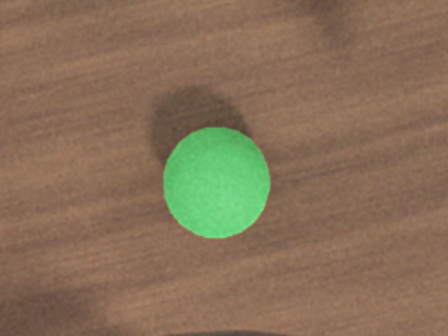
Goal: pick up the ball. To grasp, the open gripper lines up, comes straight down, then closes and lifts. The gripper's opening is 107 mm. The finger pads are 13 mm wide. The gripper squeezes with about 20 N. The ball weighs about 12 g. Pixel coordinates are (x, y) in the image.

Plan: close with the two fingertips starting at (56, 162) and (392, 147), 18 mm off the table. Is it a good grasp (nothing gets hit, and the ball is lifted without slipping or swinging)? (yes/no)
yes
